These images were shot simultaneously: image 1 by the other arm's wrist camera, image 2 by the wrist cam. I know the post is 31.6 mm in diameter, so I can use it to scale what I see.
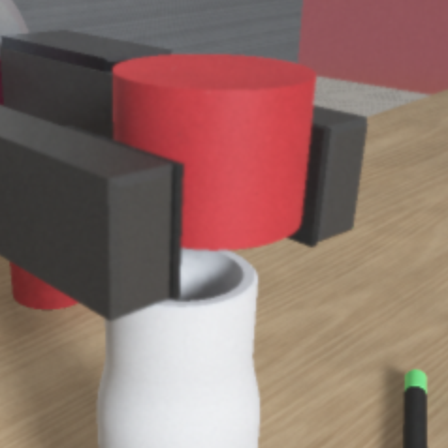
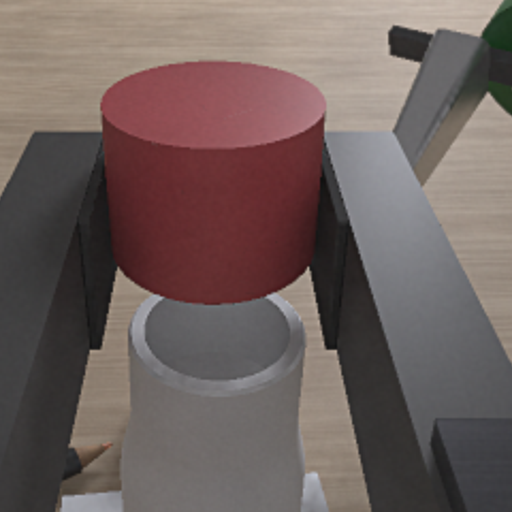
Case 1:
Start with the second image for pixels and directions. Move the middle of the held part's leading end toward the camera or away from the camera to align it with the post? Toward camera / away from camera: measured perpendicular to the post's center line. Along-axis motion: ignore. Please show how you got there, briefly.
The second image: lower end at (213, 242), post at (217, 327)
The first image: lower end at (206, 215), post at (180, 272)
Let g be the gap along the axis, d the offset away from the second image's camera, and s the offset to the right in the second image
s ≈ -1.1 mm
In the second image it looks 14.7 mm out along the axis: 0.76 g + 0.65 d = 14.7
In the first image it looks 11.0 mm out along the axis: 0.9 g - 0.32 d - 0.29 s = 11.0
Solving: g = 14.1 mm, d = 6.2 mm
Final answer: Toward

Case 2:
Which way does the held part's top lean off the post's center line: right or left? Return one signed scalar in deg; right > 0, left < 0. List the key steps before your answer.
Lower end at (213, 242)
20 mm back along its center line: (213, 139)
If it were straight, that would be at (216, 139)
The difference has a component of 2.8 px left
At about 6.15 px/mm, that's 2.8 / 6.15 = 0.5 mm
Its top leans asin(0.5 / 20) = 1° that way, so its lower end points right
Final answer: -1
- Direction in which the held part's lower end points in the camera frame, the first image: [-0.01, 0.90, 0.44]
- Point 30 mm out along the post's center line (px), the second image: (221, 179)
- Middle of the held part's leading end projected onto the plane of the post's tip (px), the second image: (211, 305)
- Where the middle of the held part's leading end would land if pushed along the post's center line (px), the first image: (204, 280)

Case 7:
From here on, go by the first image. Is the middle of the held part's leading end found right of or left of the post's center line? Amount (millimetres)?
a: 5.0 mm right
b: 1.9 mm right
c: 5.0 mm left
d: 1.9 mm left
a

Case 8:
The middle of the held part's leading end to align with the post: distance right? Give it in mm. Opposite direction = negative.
-5.0
